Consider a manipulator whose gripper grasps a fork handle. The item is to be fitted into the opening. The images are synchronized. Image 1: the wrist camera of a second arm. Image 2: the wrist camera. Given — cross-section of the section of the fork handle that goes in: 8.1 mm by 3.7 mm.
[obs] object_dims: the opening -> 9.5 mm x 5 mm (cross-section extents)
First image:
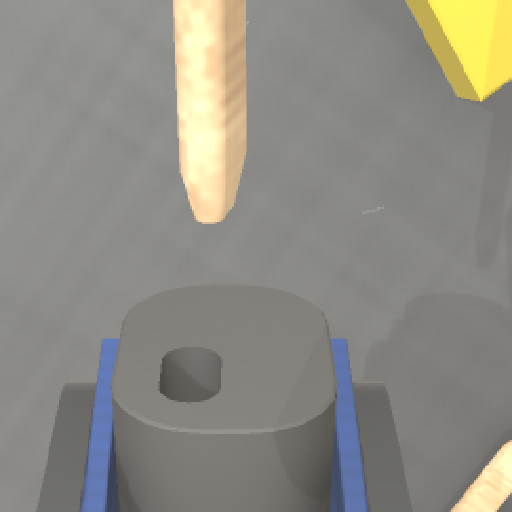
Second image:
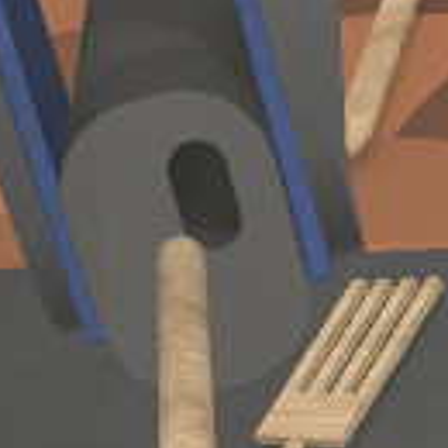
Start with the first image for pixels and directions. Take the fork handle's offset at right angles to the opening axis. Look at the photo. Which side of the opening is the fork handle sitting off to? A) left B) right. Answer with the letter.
B
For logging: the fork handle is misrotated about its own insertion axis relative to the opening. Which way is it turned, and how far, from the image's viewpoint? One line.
clockwise 16 degrees
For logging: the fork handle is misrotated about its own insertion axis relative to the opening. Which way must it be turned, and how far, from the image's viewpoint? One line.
counterclockwise 16 degrees
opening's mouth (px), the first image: x=190, y=373
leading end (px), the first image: x=214, y=210
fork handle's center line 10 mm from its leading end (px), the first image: x=211, y=78
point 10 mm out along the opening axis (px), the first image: x=188, y=261
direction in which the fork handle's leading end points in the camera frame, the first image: [0.02, 0.83, 0.56]
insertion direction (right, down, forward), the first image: [0.00, 0.83, 0.56]
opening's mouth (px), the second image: x=204, y=195
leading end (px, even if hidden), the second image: x=181, y=268
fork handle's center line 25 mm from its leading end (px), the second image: x=185, y=401
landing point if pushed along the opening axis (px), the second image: x=182, y=205
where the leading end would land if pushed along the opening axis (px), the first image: x=215, y=372
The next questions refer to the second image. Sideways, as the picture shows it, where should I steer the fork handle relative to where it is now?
Further right
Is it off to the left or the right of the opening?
left
